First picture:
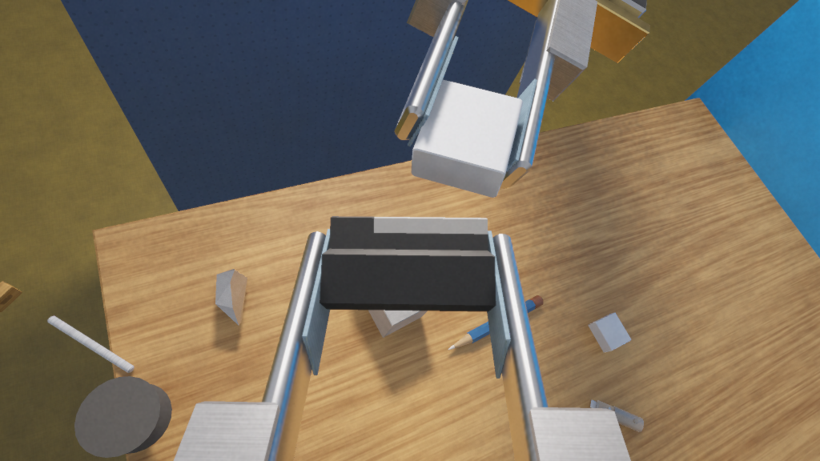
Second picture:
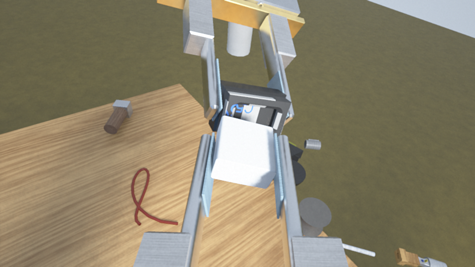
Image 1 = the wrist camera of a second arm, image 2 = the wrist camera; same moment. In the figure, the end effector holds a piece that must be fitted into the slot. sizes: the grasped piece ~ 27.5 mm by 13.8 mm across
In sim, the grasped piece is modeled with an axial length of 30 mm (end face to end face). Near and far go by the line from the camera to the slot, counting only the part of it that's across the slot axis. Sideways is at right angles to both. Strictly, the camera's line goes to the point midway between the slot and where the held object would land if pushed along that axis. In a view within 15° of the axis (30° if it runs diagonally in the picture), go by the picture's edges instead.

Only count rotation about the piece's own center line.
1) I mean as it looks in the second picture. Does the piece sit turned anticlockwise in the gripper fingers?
No

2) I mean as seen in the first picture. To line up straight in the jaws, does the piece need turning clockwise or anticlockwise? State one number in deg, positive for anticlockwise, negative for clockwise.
-17

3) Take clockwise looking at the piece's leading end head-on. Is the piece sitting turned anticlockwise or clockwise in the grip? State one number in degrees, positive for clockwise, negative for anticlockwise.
-17
